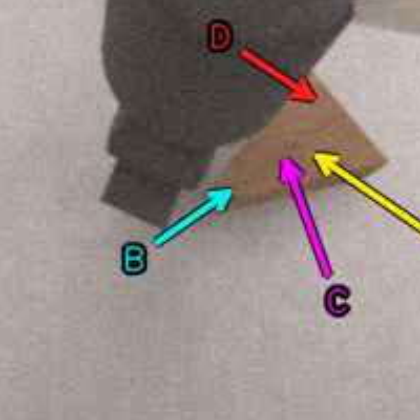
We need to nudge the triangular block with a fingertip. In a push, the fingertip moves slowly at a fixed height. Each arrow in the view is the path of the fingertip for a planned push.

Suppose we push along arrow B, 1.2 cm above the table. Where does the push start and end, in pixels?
From (157, 242) to (228, 192)

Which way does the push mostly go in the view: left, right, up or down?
right

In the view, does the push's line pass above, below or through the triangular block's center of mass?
Through it

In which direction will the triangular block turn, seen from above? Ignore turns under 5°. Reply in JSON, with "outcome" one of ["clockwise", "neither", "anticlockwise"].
{"outcome": "neither"}
